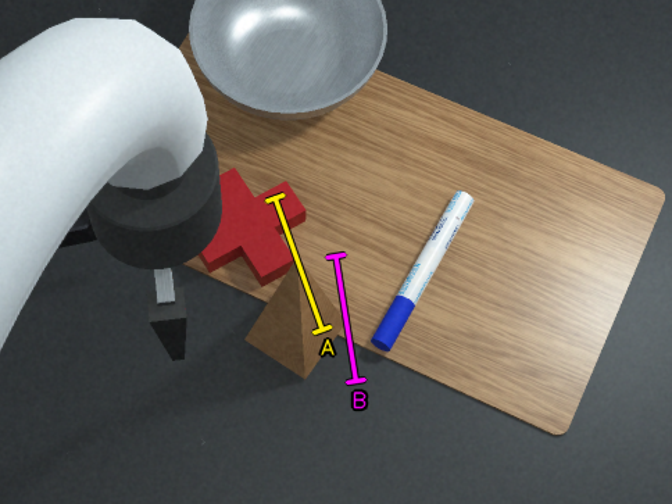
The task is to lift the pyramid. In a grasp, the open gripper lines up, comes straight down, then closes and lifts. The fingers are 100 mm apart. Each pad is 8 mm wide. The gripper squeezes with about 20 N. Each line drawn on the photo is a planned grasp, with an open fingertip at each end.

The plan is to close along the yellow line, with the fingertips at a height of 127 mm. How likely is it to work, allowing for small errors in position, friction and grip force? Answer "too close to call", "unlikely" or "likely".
likely
